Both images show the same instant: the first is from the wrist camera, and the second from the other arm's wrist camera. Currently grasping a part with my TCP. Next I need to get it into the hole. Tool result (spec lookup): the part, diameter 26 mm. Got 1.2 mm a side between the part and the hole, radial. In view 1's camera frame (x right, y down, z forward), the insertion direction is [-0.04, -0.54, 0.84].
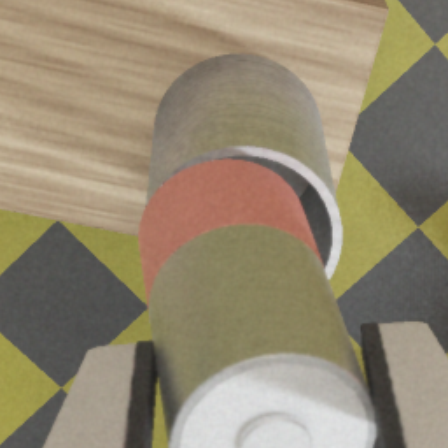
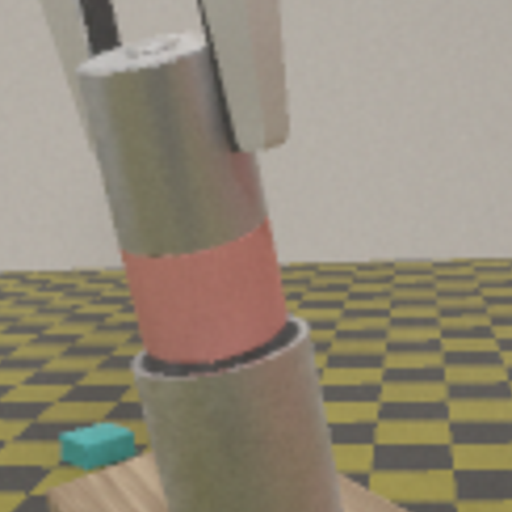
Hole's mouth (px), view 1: (242, 240)
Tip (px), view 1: (222, 234)
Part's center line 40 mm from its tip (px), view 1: (262, 392)
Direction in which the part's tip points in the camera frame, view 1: [-0.16, -0.59, 0.79]
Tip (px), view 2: (215, 329)
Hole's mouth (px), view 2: (219, 344)
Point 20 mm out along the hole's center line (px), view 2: (194, 232)
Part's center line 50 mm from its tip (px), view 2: (153, 49)
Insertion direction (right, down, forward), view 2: [0.24, 0.95, 0.22]
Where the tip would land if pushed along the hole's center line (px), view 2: (217, 338)
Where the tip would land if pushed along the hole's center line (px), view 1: (222, 228)
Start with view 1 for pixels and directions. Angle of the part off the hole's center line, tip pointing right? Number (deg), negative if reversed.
-6.9
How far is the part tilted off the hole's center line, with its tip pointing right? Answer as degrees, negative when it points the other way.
-6.9
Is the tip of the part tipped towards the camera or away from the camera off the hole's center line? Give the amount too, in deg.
Towards, 4.2°
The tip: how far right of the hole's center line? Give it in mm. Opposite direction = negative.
-3.1
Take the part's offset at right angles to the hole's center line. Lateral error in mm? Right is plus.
-3.1 mm
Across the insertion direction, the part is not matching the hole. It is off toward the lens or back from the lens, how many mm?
Toward the lens, 2.0 mm.
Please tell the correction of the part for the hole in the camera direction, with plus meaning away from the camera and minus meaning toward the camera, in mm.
+2.0 mm
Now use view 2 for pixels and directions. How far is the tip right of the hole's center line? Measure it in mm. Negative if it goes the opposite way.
-0.2
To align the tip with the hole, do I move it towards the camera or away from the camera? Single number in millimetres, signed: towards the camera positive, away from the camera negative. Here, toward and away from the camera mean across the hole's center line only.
3.7
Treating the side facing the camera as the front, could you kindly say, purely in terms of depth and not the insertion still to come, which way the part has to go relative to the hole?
Toward the front
